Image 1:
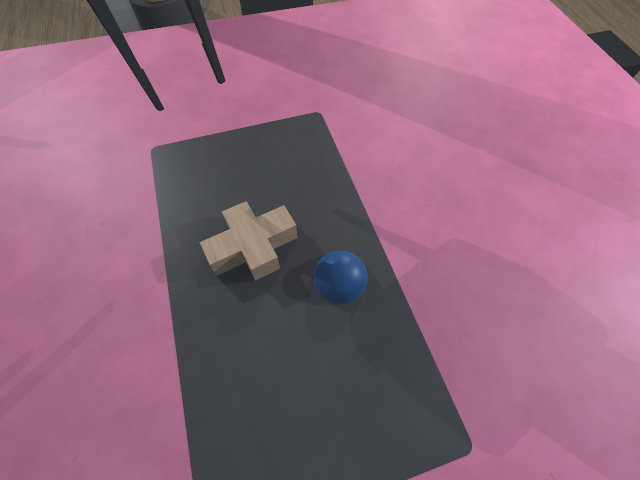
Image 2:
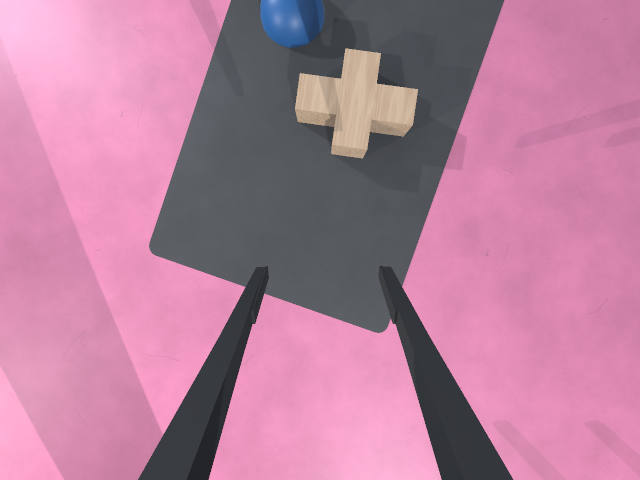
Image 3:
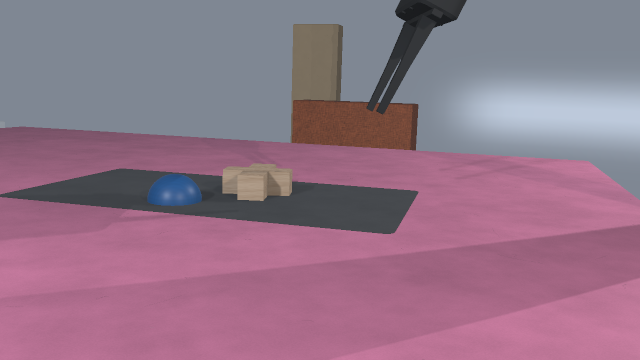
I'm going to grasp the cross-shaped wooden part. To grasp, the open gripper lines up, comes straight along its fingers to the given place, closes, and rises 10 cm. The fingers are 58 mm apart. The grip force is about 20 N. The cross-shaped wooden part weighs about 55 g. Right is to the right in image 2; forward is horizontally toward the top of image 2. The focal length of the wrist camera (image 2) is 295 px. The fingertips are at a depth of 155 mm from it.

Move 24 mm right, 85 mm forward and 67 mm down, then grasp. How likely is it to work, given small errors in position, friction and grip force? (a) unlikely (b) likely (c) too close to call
c

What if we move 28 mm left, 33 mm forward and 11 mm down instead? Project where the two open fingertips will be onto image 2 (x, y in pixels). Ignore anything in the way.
(223, 211) and (325, 210)

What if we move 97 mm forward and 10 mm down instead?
(271, 95) and (376, 94)

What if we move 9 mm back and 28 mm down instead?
(276, 280) and (370, 280)
